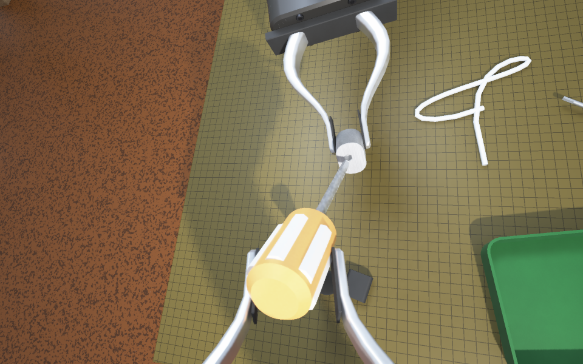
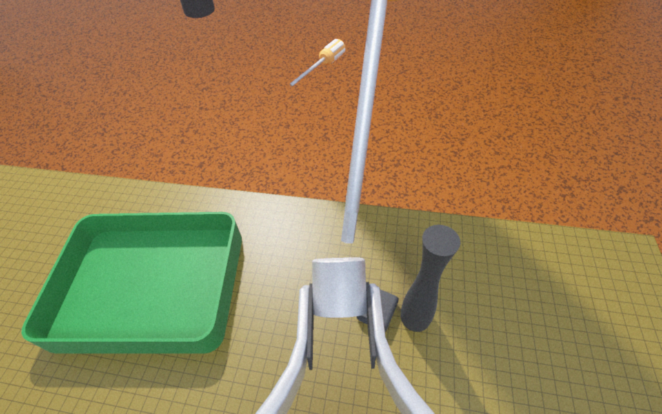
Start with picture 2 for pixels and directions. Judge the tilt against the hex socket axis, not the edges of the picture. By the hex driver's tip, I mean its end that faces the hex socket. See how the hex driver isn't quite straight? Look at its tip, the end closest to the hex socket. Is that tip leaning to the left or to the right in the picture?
Left

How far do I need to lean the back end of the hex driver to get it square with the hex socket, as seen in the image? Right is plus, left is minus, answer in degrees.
-9°

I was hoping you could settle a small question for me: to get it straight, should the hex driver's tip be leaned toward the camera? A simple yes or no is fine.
Yes

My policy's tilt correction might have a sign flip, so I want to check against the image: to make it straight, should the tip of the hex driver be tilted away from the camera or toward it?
The tip should be tilted toward the camera.

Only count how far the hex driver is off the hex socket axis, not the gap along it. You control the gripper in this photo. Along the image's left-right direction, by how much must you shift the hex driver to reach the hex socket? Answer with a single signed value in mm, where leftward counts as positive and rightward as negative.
+1.4 mm
